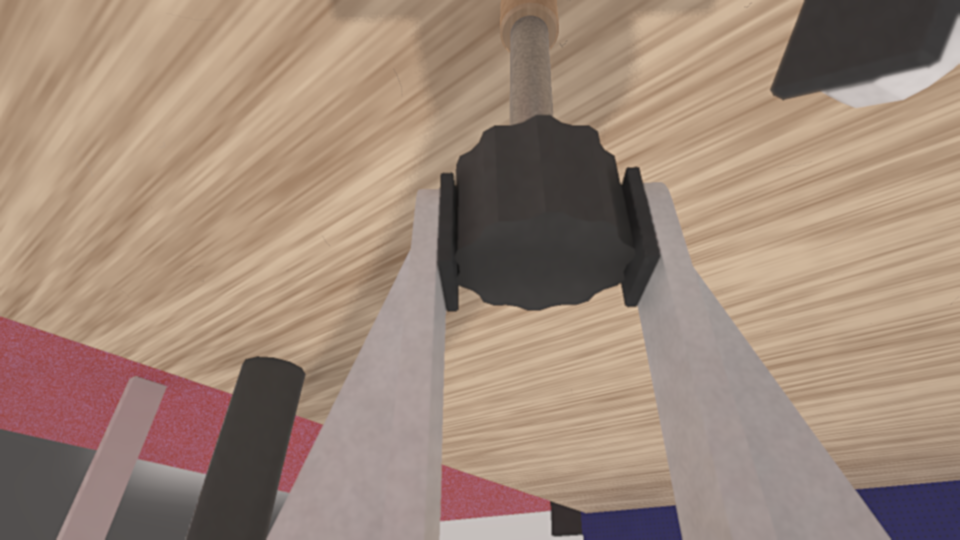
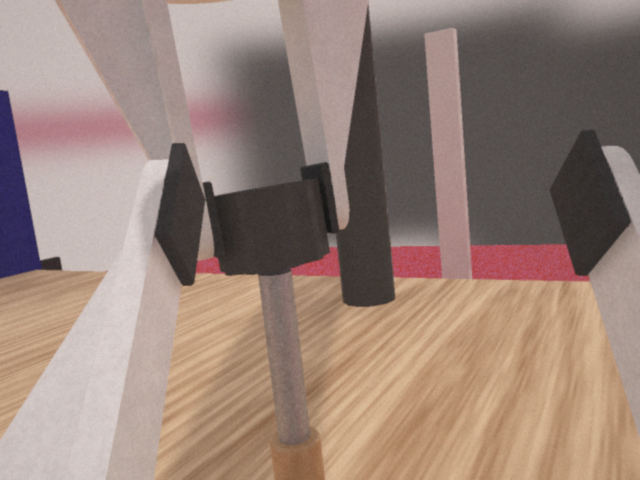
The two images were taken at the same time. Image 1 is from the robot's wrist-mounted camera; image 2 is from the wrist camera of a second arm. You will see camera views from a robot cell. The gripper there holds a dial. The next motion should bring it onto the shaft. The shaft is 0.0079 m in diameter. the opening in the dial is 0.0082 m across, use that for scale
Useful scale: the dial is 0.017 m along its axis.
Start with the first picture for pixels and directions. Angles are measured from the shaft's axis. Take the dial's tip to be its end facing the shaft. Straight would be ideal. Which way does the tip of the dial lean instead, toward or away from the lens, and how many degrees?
Toward the lens, 2.5°
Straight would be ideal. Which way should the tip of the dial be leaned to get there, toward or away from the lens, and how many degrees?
Away from the lens, 2.5°
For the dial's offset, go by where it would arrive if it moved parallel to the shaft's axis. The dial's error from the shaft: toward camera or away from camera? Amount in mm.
Toward camera, 1.9 mm.
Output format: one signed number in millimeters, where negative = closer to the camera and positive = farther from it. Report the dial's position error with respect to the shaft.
-1.9
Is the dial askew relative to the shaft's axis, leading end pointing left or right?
left
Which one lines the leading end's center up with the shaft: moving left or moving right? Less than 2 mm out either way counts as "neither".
neither
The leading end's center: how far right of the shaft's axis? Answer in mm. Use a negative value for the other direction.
0.2
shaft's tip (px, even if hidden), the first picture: (532, 174)
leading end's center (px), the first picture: (534, 177)
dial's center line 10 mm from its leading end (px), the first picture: (538, 228)
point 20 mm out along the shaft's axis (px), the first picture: (535, 275)
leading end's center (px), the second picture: (275, 261)
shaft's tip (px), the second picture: (274, 272)
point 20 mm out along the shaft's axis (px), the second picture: (264, 186)
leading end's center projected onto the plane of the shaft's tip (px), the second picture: (277, 273)
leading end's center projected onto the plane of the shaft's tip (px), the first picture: (533, 165)
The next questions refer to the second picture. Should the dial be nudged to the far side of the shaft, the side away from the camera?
Yes
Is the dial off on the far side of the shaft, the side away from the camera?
No
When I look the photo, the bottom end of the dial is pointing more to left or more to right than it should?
right
